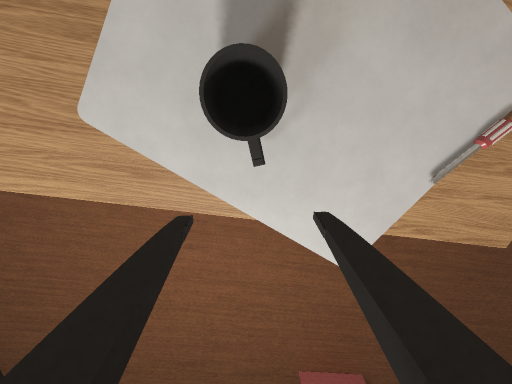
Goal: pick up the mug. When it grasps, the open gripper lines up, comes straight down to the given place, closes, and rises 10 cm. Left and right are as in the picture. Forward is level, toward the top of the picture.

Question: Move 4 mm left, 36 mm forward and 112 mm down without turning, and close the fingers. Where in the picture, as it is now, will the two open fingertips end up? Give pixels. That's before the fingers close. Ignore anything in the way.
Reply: (213, 132) and (282, 130)

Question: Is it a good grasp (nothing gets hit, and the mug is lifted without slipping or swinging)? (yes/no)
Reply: yes

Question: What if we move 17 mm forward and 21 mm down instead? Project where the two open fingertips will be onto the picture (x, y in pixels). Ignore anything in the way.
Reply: (198, 178) and (306, 175)

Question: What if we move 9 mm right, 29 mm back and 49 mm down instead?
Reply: (222, 219) and (304, 216)

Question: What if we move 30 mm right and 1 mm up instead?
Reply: (244, 218) and (364, 215)

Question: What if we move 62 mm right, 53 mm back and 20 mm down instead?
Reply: (288, 264) and (377, 261)
